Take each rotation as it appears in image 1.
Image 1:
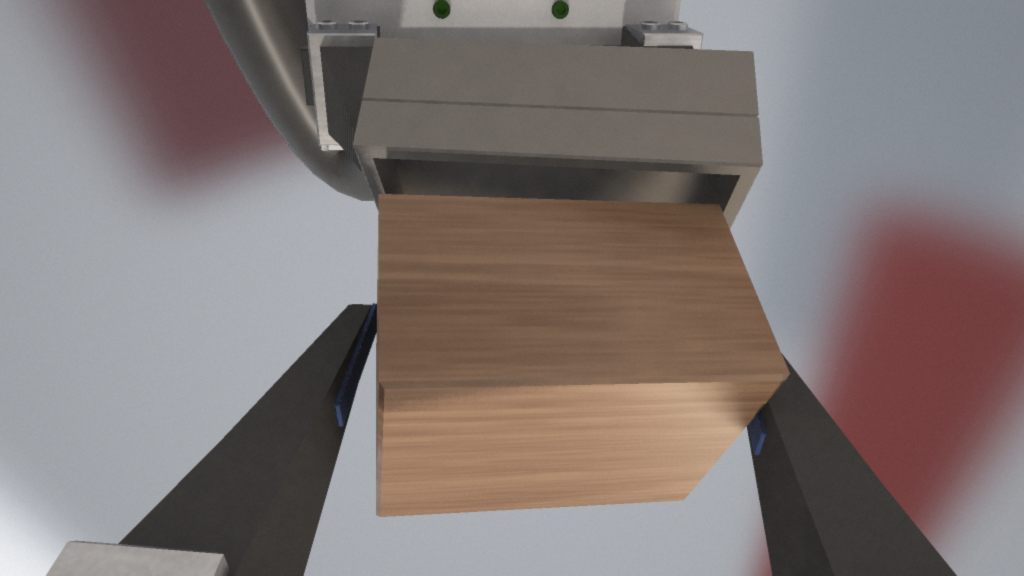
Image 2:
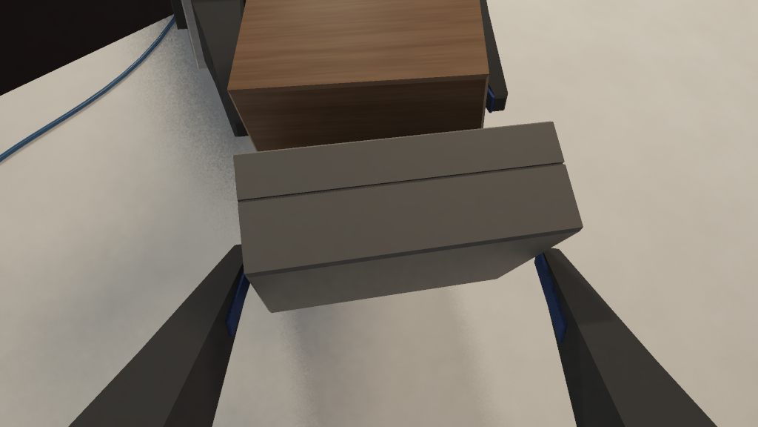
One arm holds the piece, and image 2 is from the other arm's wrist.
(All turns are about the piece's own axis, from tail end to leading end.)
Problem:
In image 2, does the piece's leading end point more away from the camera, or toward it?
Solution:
toward
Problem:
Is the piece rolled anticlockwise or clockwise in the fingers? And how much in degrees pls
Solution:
10° clockwise
